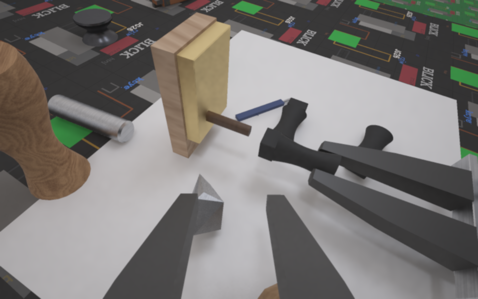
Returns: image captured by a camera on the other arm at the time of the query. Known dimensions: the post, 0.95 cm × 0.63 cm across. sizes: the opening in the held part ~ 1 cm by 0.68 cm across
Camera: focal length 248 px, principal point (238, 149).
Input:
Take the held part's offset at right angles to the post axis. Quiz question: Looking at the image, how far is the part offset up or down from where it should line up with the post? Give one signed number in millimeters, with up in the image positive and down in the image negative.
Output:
-4 mm

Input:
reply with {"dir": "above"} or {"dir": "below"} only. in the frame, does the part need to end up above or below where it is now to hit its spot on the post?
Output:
{"dir": "above"}

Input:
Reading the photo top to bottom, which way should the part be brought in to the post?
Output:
Toward the top
